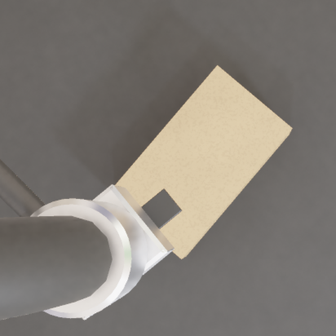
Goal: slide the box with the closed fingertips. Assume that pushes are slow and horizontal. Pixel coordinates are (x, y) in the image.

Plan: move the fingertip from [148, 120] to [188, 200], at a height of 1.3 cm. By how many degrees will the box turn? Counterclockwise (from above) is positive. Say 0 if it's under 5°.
32
